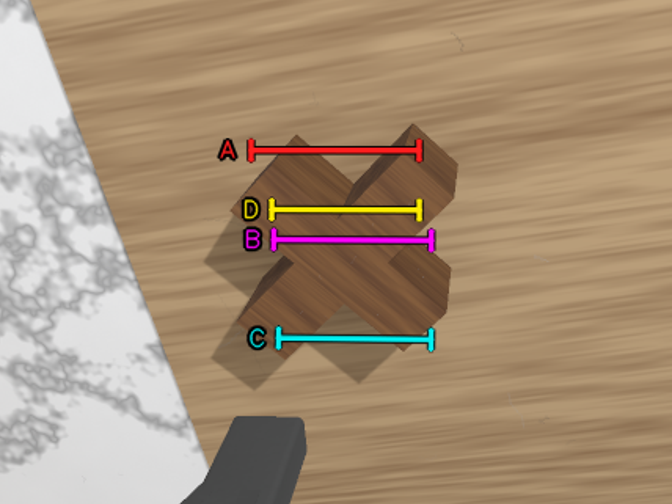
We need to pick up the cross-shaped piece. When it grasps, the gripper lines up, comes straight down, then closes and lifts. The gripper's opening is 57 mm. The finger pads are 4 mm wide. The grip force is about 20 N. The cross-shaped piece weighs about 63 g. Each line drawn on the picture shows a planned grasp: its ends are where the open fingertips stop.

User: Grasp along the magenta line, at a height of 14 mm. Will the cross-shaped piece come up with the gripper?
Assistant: Yes
